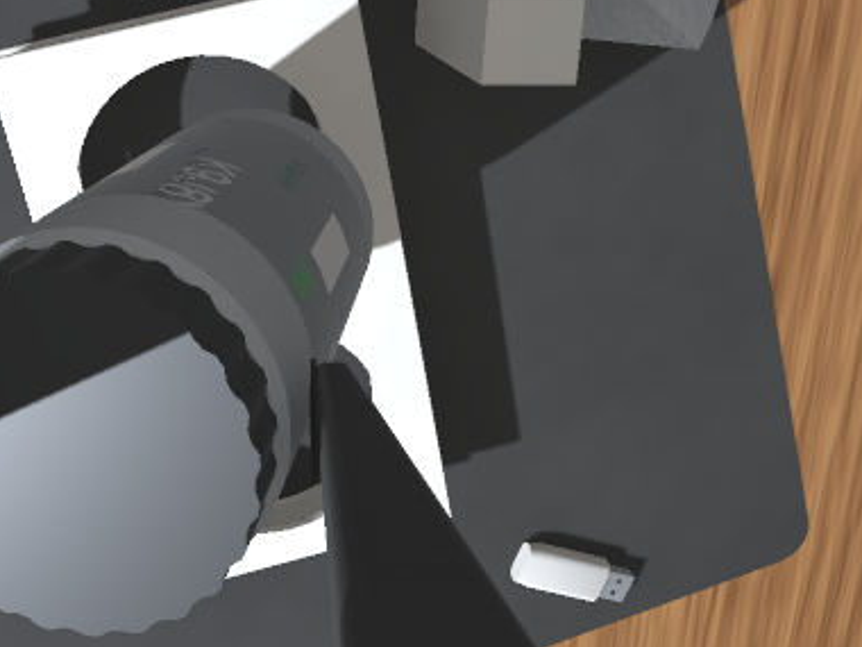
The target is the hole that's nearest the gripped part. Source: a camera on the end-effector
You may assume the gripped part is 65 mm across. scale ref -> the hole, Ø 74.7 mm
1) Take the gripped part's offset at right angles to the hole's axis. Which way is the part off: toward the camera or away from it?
Away from the camera, 8 mm.

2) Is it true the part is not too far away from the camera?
No

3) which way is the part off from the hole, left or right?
right

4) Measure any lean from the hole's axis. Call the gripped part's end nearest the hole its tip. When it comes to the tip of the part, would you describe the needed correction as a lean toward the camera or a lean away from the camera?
Toward

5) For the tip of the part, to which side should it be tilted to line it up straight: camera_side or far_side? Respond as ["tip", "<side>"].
["tip", "camera_side"]

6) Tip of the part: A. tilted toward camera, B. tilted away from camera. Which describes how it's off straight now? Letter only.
B

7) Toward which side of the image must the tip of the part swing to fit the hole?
Left
